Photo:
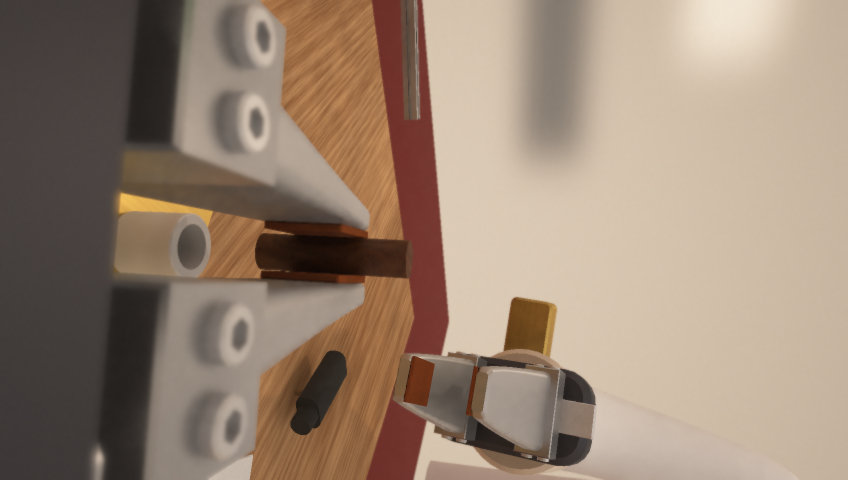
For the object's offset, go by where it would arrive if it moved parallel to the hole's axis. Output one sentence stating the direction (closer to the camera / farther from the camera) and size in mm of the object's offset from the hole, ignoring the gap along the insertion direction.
The object is 11.8 mm farther from the camera.

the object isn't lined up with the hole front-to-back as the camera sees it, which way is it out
back, away from the camera

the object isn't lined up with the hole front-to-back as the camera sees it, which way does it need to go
forward, toward the camera

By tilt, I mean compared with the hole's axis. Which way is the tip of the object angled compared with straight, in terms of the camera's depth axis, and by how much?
Toward the camera, 3°

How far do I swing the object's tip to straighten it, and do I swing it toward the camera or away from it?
3°, away from the camera
